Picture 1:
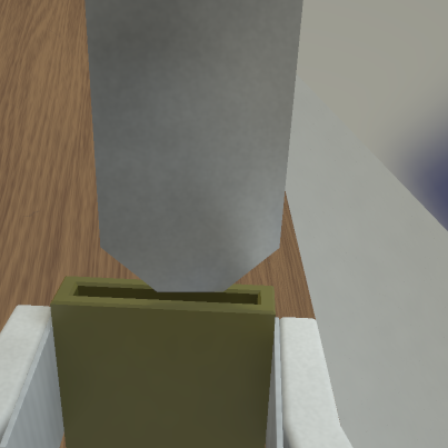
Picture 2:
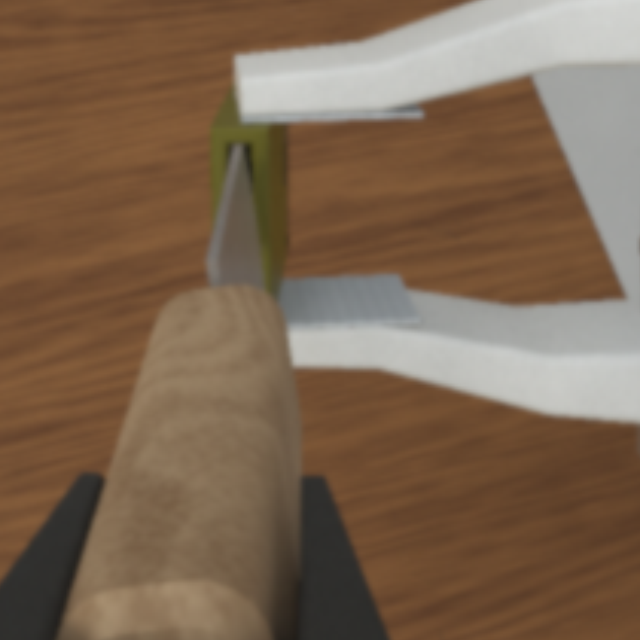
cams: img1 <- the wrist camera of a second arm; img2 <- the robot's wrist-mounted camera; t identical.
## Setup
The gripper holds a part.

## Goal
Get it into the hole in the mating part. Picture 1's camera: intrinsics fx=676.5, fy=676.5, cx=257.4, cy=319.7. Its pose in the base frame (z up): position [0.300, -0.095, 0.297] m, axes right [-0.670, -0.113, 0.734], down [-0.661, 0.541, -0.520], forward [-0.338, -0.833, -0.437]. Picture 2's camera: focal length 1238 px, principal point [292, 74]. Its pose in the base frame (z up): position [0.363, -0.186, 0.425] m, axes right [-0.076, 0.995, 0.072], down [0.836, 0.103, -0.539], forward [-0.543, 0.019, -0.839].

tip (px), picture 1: [190, 290]
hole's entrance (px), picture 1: [166, 292]
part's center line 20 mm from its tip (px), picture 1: [192, 170]
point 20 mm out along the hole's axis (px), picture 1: [165, 173]
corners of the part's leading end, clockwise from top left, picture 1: [157, 289], [223, 289], [223, 291], [157, 291]
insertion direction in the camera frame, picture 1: [-0.06, 0.87, 0.50]
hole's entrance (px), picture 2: [240, 233]
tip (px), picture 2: [253, 213]
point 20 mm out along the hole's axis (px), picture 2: [227, 277]
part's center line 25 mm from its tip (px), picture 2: [245, 265]
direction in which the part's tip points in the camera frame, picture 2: [0.01, -0.19, 0.98]
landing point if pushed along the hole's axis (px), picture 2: [254, 209]
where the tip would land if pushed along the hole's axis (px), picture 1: [190, 300]
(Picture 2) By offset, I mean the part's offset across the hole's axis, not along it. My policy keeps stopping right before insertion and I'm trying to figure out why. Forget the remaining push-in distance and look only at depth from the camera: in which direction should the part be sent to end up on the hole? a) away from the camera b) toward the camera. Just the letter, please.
a
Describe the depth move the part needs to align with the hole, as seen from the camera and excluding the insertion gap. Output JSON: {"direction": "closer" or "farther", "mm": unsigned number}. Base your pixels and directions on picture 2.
{"direction": "farther", "mm": 5}
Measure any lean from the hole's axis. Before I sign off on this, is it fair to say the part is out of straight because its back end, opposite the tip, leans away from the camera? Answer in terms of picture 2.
No
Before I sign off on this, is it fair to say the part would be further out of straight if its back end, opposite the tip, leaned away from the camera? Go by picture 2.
No
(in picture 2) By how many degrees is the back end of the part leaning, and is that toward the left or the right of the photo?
2°, toward the right.
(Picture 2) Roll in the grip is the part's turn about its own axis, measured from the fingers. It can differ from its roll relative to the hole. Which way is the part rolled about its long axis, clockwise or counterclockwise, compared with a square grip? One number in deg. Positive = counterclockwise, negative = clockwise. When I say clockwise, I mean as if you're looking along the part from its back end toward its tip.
8
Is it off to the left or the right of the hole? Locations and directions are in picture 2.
right
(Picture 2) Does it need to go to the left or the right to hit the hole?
left
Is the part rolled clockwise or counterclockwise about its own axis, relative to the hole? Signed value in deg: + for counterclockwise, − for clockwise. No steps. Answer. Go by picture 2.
7
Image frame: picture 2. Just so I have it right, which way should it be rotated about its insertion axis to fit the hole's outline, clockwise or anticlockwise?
Clockwise
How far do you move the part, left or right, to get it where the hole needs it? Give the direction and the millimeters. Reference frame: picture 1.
4 mm left
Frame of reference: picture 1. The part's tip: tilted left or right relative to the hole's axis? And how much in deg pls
0 deg
